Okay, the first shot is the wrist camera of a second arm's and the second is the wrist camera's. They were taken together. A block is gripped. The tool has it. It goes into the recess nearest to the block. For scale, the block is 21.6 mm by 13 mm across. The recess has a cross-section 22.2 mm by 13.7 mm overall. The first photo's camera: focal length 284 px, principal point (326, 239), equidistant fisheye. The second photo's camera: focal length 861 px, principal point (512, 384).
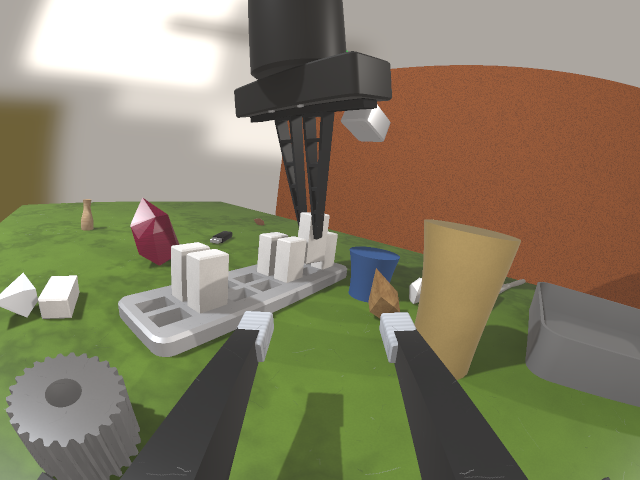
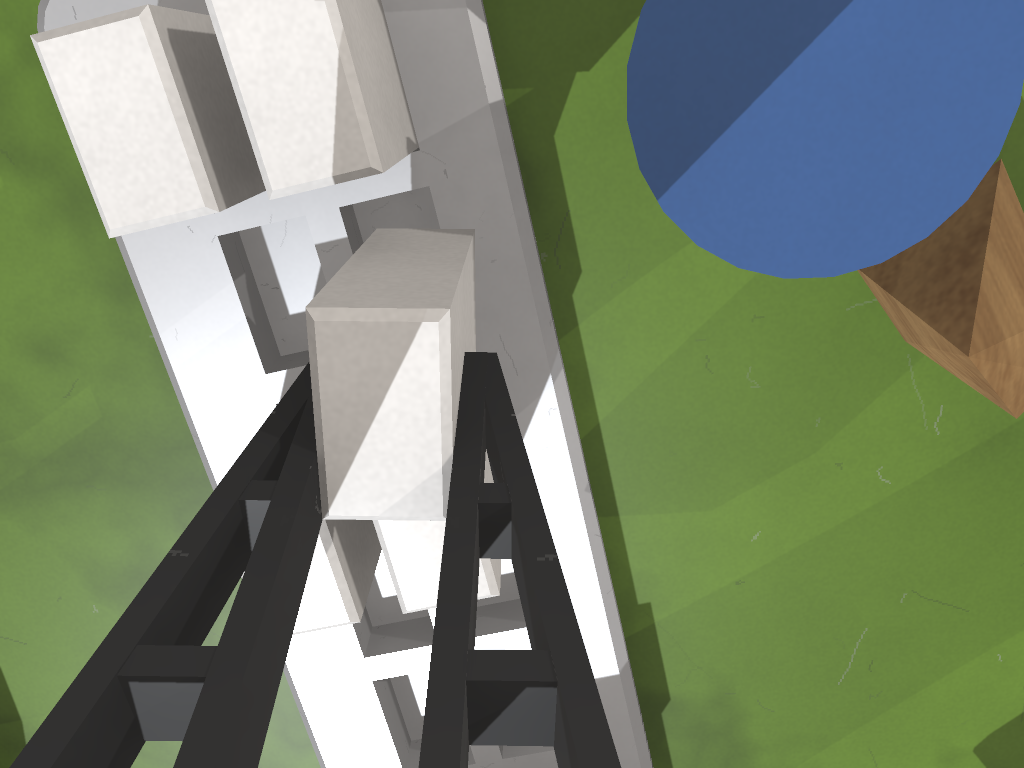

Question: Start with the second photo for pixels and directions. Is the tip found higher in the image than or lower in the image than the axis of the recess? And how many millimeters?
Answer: lower, 2 mm

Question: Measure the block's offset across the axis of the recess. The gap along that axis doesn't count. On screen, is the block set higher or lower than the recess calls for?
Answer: lower

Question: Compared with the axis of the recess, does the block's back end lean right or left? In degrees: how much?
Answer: left, 0.2°

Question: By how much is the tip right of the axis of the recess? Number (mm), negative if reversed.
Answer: 5

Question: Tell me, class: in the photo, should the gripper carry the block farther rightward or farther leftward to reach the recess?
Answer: It should carry it farther leftward.

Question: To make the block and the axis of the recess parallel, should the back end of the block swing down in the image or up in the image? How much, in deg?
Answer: up, 0.5°

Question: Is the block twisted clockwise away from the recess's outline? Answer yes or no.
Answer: Yes

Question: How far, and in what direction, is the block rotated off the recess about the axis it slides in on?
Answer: 13.4 degrees clockwise
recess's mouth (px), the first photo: (306, 271)
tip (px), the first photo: (310, 260)
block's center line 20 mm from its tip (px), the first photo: (312, 238)
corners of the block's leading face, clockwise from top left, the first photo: (297, 260), (313, 258), (322, 261), (306, 264)
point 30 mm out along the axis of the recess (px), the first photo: (310, 238)
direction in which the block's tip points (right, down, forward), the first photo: [-0.12, 0.97, 0.19]
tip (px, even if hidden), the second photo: (428, 305)
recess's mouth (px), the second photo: (404, 270)
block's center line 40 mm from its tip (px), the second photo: (384, 416)
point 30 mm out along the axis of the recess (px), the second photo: (371, 325)
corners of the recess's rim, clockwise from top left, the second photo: (338, 207), (429, 186), (466, 329), (380, 348)
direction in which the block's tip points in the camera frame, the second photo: [0.02, -0.35, 0.94]
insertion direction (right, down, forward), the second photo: [0.01, -0.34, 0.94]
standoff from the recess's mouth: 11 mm
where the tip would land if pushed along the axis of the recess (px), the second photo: (436, 286)
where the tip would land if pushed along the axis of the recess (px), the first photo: (308, 273)

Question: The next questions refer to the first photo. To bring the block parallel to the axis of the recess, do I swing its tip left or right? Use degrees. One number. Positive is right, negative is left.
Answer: -0.5

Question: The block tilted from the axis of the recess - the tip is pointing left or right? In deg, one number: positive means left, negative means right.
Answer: -0.5
